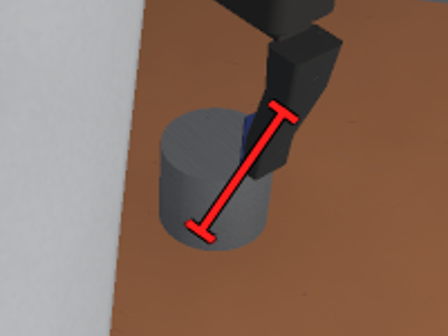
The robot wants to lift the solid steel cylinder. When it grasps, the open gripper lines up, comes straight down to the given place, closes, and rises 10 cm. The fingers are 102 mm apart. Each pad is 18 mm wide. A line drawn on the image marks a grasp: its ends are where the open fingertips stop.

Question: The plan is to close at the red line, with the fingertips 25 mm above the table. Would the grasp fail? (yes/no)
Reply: no
